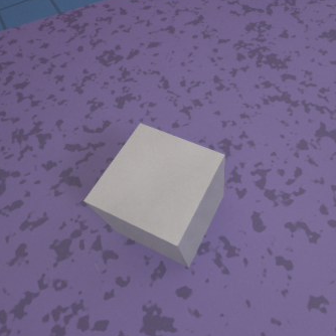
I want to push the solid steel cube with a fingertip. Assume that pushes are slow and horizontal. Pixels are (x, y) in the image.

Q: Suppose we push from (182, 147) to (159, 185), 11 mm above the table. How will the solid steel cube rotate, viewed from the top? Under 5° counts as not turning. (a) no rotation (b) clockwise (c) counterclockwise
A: c
